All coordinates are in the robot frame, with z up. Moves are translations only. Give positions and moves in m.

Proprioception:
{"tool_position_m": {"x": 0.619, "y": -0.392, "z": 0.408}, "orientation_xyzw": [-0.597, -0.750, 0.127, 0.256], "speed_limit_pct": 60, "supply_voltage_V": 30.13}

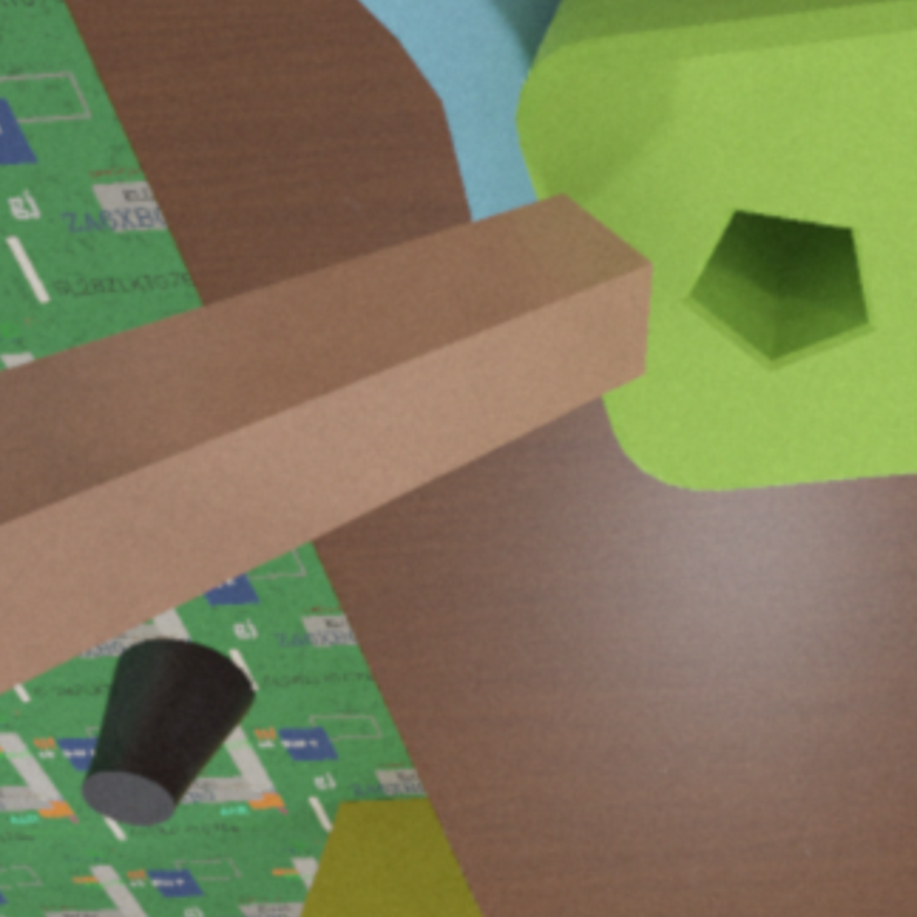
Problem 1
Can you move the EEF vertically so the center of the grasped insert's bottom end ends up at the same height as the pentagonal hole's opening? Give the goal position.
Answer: {"x": 0.619, "y": -0.392, "z": 0.403}
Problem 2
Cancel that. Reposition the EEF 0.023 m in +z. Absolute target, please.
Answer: {"x": 0.619, "y": -0.392, "z": 0.431}
